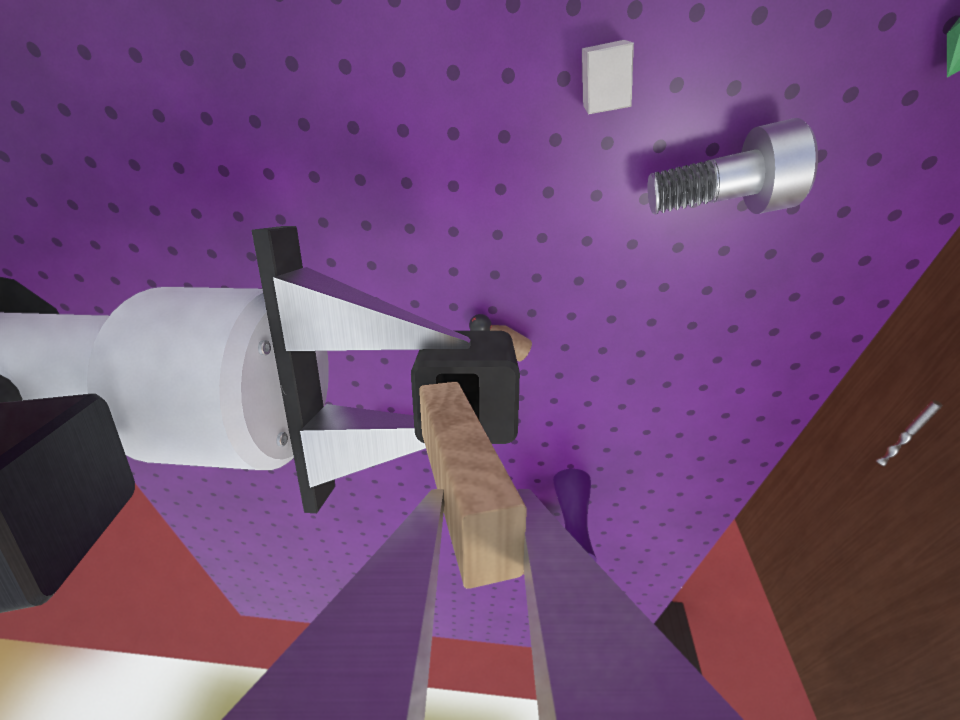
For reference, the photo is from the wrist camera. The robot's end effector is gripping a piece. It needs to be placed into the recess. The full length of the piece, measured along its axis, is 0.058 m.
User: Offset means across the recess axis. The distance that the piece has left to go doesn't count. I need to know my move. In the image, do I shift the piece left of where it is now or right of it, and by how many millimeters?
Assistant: Right of it, 5 mm
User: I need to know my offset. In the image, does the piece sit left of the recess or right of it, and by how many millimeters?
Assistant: Left of it, 5 mm
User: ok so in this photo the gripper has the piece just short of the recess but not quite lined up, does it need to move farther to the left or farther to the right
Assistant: farther to the right
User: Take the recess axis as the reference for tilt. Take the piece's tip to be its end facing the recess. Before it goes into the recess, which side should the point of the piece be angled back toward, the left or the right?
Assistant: It should be angled back toward the right.
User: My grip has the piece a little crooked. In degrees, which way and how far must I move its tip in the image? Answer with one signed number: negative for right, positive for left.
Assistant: -15°
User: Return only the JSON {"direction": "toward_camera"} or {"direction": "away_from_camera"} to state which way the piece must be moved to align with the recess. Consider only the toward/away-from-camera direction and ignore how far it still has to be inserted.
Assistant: {"direction": "toward_camera"}
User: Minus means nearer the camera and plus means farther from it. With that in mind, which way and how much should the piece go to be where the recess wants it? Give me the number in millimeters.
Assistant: -2 mm
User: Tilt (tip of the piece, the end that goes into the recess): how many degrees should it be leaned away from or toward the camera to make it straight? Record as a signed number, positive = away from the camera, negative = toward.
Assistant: -2°
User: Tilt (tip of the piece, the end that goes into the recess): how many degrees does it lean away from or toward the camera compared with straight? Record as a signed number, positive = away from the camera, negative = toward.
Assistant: 2°
